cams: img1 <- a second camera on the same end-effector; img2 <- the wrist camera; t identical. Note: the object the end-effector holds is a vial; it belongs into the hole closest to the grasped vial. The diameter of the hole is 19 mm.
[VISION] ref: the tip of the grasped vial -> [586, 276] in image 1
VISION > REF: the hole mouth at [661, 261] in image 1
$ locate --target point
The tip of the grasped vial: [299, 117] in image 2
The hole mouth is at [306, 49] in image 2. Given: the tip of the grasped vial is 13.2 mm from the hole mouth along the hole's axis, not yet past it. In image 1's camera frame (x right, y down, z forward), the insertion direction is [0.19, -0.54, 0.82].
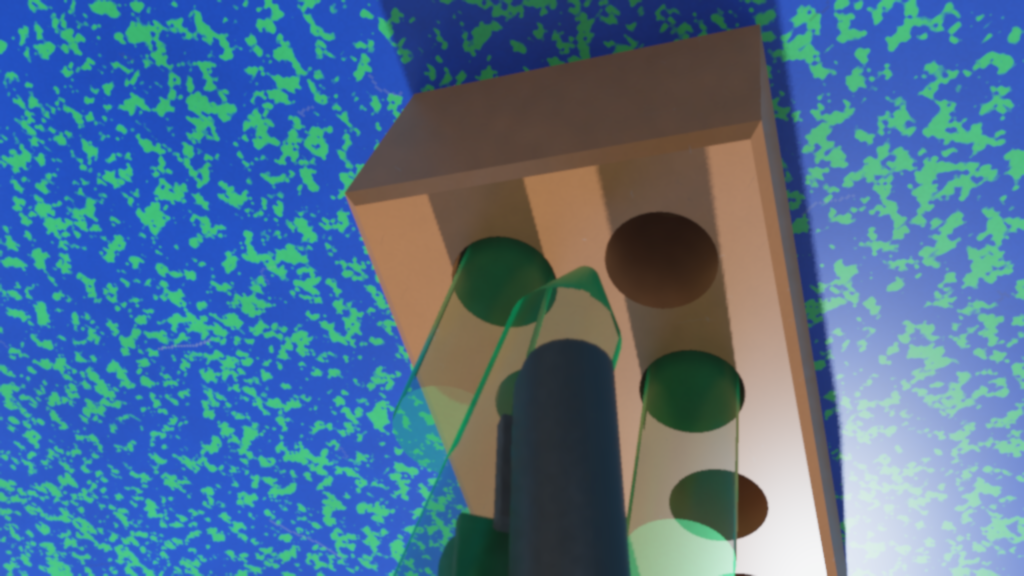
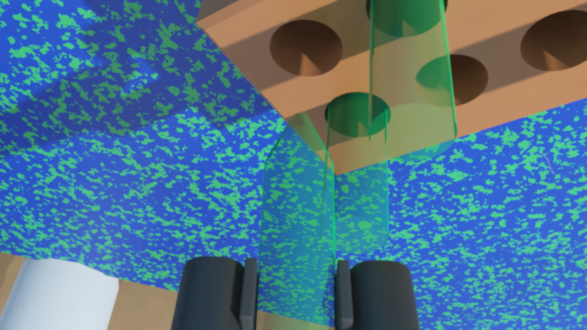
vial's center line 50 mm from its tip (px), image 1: [499, 511]
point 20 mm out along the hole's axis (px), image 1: [651, 329]
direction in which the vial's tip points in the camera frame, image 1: [0.26, -0.56, 0.78]
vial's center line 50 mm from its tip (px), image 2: [296, 301]
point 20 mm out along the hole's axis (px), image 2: [299, 105]
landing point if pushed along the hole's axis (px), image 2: [303, 82]
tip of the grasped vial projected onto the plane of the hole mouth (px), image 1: [596, 235]
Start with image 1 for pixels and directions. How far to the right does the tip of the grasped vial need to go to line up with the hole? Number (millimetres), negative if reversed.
11.3
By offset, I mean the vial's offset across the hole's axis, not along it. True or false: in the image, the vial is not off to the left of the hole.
False
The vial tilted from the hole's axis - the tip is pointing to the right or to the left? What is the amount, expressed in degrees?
right, 4 deg
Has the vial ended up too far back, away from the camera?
No
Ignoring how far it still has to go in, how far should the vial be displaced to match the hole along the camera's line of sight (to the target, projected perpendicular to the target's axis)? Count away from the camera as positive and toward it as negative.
+2.7 mm
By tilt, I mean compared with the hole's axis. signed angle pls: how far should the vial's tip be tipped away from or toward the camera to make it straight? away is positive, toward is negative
+3°
